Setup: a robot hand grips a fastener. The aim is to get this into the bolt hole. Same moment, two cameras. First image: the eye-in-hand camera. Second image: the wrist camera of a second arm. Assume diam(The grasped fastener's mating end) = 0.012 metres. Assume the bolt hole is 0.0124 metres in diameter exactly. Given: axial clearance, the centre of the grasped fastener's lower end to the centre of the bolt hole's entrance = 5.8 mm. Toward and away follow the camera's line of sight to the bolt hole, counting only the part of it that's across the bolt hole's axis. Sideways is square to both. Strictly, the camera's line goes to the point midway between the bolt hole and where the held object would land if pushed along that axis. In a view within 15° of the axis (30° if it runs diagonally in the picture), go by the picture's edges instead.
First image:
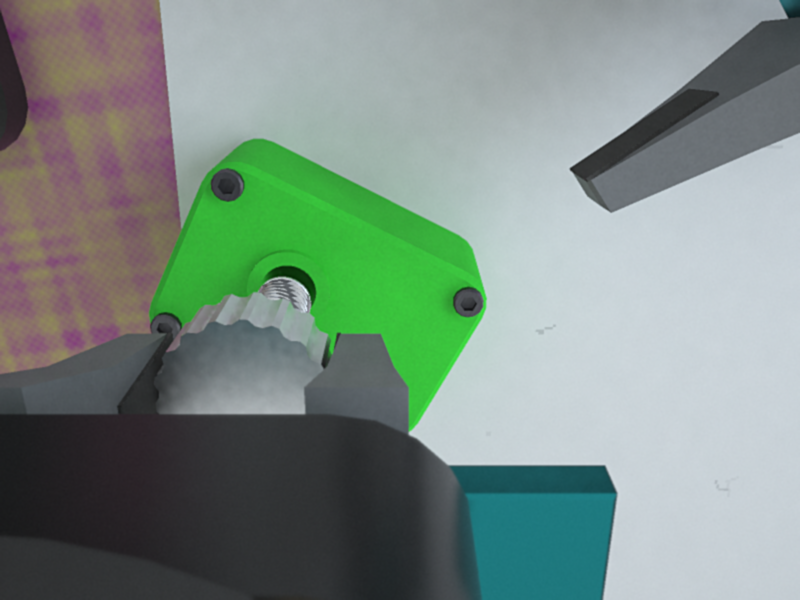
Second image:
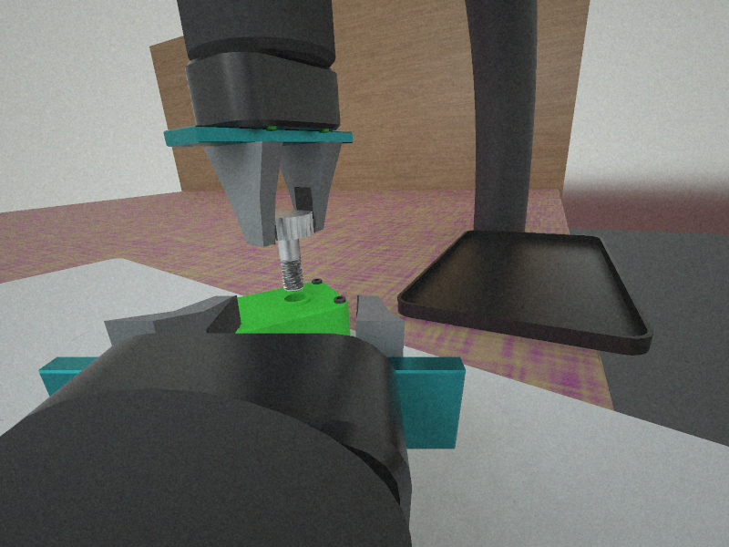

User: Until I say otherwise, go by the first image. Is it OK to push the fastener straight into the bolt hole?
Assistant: Yes. It's lined up and straight, so push it straight in.
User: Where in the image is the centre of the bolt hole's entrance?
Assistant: (288, 291)
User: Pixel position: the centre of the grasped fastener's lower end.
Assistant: (283, 301)
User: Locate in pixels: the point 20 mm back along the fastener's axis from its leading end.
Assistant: (267, 341)
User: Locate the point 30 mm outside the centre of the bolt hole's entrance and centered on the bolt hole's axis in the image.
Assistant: (264, 351)
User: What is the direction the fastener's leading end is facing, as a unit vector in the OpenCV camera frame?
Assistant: [0.01, -0.38, 0.93]
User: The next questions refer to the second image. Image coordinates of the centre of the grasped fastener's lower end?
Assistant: (294, 288)
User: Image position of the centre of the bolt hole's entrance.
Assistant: (295, 297)
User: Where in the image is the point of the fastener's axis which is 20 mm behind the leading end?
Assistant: (290, 254)
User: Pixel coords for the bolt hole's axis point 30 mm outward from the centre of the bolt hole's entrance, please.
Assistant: (288, 247)
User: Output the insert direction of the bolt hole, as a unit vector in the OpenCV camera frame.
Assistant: [0.05, 0.94, 0.34]
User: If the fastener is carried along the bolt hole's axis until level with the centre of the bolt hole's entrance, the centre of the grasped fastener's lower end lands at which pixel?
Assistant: (295, 297)
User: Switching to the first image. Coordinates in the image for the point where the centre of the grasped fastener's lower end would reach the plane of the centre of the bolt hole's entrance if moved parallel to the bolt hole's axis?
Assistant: (287, 291)
